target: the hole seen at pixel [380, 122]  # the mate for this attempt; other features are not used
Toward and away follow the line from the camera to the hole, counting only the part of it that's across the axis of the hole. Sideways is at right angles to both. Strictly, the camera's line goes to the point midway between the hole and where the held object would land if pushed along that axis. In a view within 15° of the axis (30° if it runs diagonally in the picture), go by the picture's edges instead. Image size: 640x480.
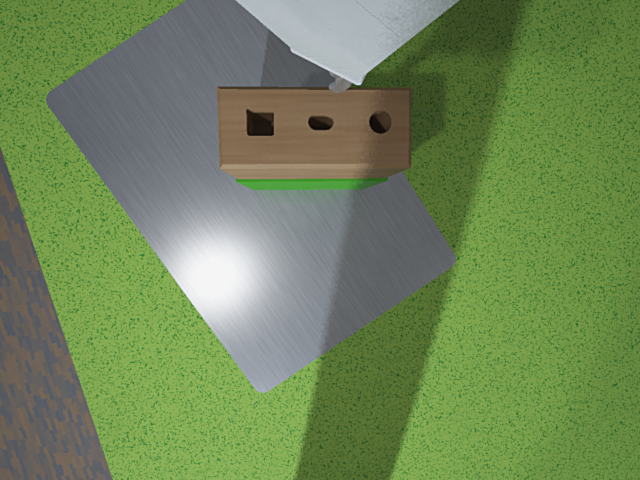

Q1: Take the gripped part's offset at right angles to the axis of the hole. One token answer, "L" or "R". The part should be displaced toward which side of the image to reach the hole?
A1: R
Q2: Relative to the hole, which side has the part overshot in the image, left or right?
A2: Left
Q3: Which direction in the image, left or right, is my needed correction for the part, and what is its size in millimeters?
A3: Right, 25 mm
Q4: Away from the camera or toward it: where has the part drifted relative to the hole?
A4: Away from it
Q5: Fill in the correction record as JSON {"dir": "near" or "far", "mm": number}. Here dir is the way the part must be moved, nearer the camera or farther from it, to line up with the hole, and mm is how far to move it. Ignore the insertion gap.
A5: {"dir": "near", "mm": 3}
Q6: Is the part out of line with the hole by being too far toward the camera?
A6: No
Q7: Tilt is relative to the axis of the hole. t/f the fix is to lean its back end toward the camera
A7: false
